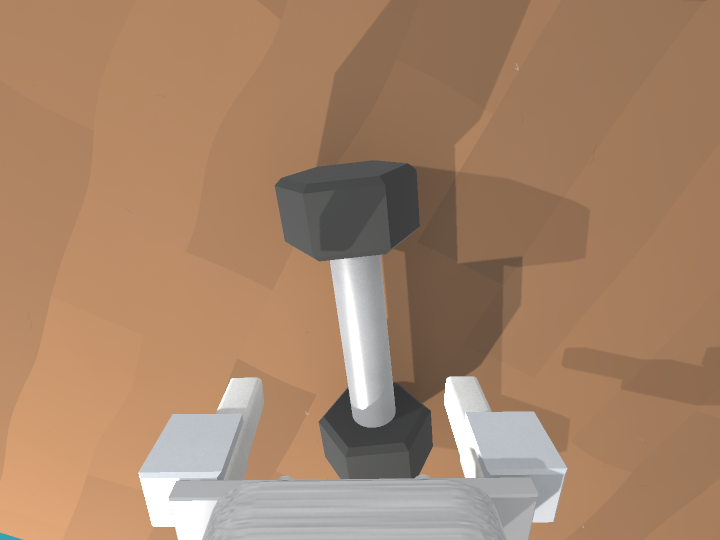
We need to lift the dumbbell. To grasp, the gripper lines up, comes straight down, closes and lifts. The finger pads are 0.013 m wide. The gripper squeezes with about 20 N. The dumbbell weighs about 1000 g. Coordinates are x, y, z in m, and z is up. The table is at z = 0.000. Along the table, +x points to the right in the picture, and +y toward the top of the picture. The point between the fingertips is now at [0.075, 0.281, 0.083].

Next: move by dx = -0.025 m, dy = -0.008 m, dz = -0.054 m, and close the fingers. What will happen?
A finger hits the dumbbell on the way in.

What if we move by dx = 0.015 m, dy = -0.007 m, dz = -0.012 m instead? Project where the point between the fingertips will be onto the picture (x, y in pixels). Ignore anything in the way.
[390, 385]

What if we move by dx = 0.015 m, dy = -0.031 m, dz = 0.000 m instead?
[392, 453]

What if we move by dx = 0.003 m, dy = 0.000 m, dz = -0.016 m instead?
[361, 364]

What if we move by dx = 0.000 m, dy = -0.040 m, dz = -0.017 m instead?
[354, 438]
